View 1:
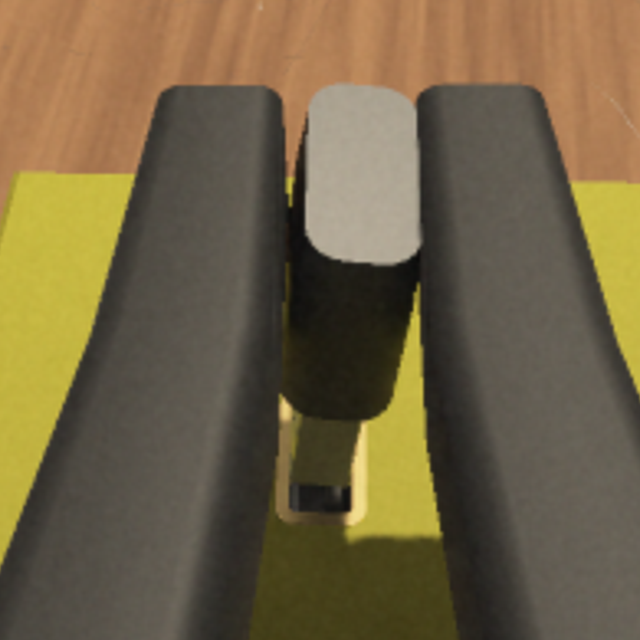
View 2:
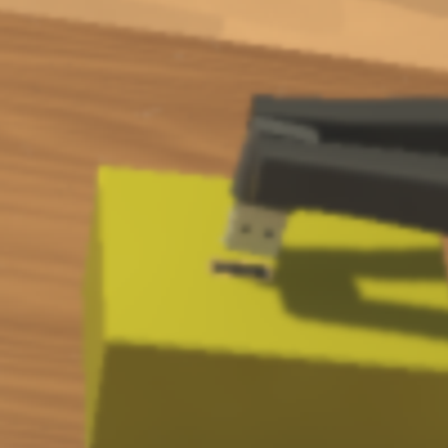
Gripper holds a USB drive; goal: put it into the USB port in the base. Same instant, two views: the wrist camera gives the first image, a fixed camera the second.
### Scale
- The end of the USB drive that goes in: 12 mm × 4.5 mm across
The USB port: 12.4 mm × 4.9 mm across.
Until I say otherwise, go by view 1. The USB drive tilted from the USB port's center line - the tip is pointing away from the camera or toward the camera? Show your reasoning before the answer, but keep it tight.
Tip at (320, 412)
20 mm back along its center line: (347, 258)
If it were straight, that would be at (313, 227)
The difference has a component of 29.1 px toward the camera
At about 10.77 px/mm, that's 29.1 / 10.77 = 2.7 mm
Its top leans asin(2.7 / 20) = 8° that way, so its tip points away from the camera
Answer: Away
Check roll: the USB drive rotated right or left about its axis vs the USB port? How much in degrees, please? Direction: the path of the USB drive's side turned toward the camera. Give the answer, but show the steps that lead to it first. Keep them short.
Across its tip, its midline runs from (290, 410) to (349, 415)
Matched to the USB port, that would run from (290, 409) to (349, 415)
So it's rolled about 1° right
Answer: Right, 1°
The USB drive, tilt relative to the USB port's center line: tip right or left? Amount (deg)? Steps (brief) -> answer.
Tip at (320, 412)
20 mm back along its center line: (347, 258)
If it were straight, that would be at (313, 227)
The difference has a component of 33.0 px right
At about 14.45 px/mm, that's 33.0 / 14.45 = 2.3 mm
Its top leans asin(2.3 / 20) = 7° that way, so its tip points left
Answer: Left, 7°
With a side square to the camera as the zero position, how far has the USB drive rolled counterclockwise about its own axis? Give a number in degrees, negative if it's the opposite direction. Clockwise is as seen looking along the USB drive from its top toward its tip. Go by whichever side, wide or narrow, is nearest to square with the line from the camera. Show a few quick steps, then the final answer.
Across its tip, its midline runs from (290, 410) to (349, 415)
Square to the camera, that would run from (291, 406) to (348, 419)
So it's rolled about 8° counterclockwise
Answer: +8
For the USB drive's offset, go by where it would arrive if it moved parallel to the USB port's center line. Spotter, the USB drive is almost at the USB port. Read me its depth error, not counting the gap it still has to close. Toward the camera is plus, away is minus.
+1.1 mm
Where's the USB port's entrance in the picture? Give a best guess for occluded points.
(322, 443)
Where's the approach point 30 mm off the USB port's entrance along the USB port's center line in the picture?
(312, 166)
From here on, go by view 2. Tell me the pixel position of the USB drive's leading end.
(249, 250)
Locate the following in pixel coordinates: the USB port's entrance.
(240, 269)
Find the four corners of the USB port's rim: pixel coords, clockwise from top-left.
(212, 260), (267, 265), (268, 278), (213, 272)
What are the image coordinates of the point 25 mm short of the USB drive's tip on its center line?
(279, 148)
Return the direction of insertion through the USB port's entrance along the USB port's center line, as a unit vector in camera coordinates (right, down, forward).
[-0.15, 0.78, 0.61]
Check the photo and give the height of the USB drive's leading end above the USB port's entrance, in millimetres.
5.3 mm
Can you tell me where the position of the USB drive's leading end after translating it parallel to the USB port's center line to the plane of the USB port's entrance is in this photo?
(245, 269)
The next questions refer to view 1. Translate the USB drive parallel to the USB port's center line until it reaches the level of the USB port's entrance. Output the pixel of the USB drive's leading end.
(321, 456)
